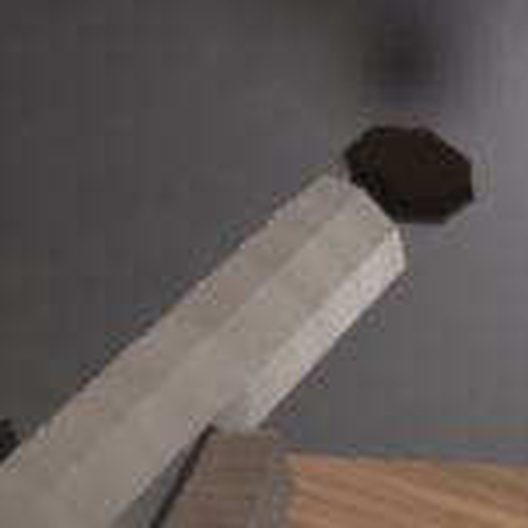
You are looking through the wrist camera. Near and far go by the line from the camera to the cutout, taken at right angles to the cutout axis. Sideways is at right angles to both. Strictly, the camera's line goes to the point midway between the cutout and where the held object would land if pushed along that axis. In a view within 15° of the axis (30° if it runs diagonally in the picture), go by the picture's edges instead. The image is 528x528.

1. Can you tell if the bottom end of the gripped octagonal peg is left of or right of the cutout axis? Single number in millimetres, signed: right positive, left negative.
-2.4

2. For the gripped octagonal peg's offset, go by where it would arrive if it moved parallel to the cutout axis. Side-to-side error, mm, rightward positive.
-2.4 mm

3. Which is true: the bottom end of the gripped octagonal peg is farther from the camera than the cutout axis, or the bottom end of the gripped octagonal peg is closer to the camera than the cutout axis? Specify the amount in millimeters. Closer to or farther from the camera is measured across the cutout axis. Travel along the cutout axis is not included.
3.9 mm closer

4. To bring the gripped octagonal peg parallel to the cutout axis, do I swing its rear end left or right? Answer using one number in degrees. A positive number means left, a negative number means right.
-19

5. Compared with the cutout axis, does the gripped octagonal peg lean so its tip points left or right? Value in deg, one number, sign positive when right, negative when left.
19
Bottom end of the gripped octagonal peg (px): (353, 228)
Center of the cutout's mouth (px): (407, 176)
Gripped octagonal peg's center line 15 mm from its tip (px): (211, 367)
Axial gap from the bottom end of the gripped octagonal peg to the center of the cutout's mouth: 10.4 mm
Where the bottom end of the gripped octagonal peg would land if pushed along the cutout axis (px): (397, 142)
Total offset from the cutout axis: 4.6 mm
